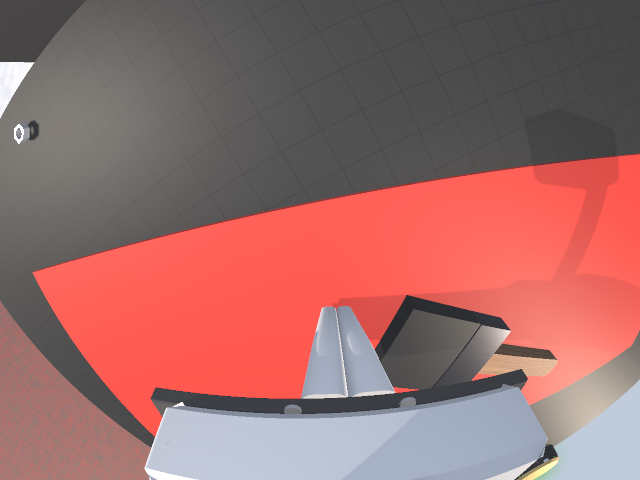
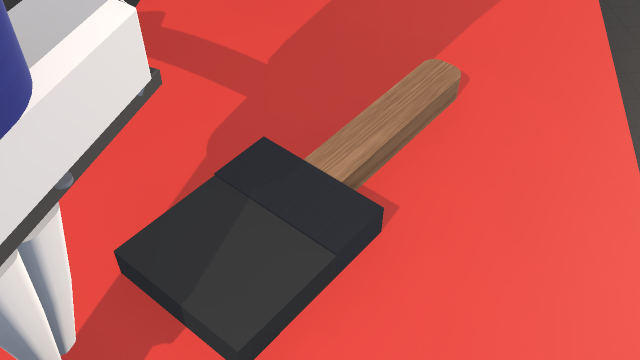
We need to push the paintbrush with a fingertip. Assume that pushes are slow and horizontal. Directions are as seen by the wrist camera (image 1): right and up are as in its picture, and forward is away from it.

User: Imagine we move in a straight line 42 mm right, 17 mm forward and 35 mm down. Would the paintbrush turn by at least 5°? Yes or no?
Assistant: Yes
